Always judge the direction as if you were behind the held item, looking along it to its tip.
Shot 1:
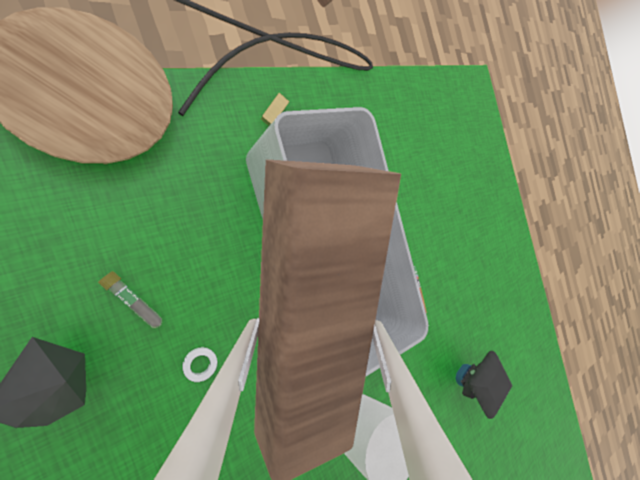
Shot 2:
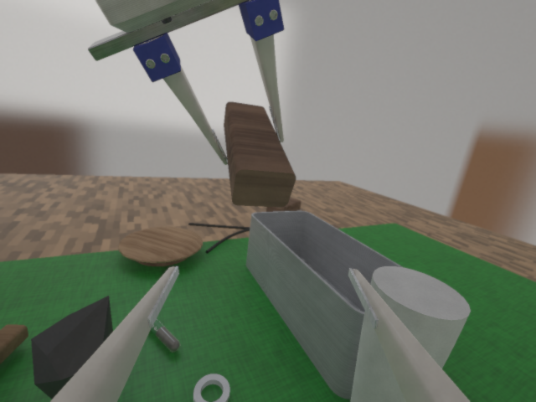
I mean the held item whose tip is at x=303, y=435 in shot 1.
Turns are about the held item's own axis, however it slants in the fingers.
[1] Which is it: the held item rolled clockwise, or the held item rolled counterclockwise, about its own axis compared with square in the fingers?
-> counterclockwise
